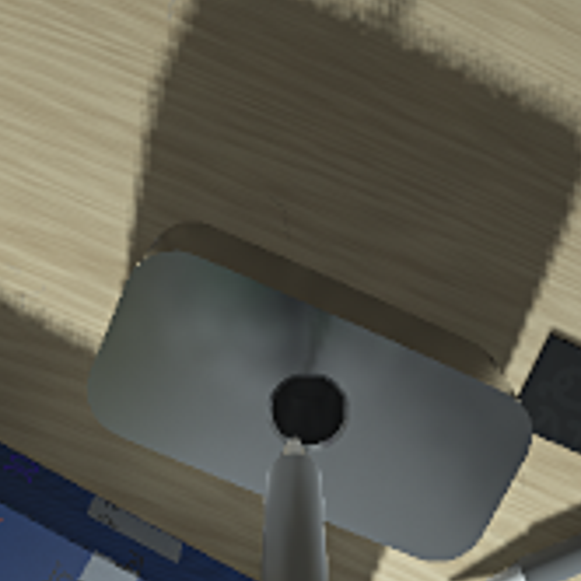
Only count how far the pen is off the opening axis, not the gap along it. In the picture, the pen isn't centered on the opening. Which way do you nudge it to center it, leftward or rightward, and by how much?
Rightward, 3 mm

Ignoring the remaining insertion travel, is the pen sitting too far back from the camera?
Yes.
